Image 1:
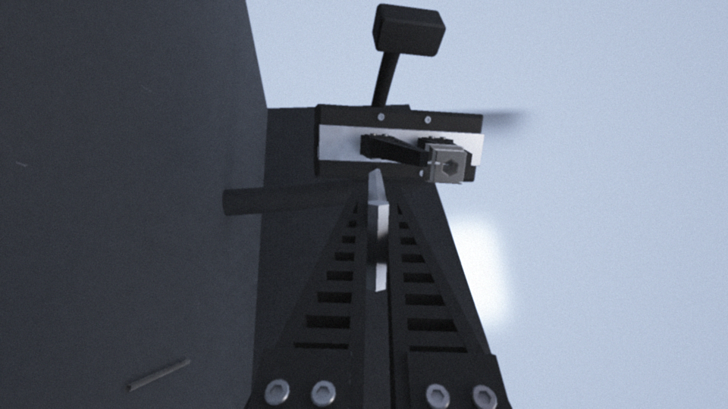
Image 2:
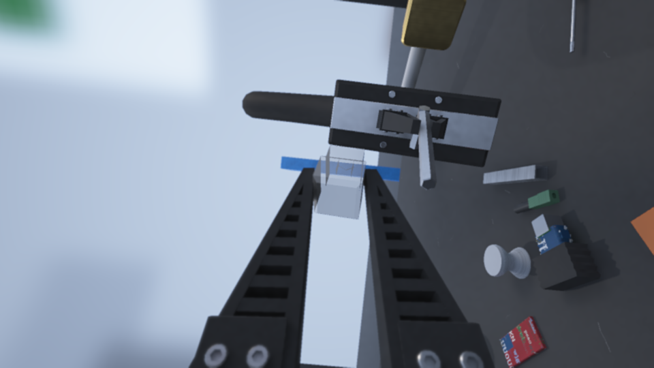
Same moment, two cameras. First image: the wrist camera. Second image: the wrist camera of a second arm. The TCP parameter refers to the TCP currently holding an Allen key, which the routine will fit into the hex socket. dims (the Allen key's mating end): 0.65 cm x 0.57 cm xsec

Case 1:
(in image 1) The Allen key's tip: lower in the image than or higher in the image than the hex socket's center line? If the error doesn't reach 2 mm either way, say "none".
Lower

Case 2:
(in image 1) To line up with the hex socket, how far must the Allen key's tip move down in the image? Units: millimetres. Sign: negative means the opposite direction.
-4.2
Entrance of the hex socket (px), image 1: (449, 167)
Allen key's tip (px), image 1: (374, 176)
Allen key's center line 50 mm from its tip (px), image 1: (377, 202)
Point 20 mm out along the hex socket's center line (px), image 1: (461, 174)
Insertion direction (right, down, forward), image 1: [0.02, -0.25, 0.97]
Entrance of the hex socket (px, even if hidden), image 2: (346, 161)
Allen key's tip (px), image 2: (428, 184)
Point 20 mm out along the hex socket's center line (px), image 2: (353, 136)
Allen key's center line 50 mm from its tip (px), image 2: (424, 124)
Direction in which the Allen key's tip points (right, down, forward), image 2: [-0.21, 0.63, -0.75]
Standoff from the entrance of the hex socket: 0.2 mm
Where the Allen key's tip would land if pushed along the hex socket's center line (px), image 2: (428, 184)
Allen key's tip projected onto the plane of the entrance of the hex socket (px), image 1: (374, 176)

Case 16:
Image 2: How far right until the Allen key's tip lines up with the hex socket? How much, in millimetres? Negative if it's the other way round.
-33.5

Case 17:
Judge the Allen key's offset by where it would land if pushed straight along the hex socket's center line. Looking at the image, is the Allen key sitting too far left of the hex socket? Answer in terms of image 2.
No
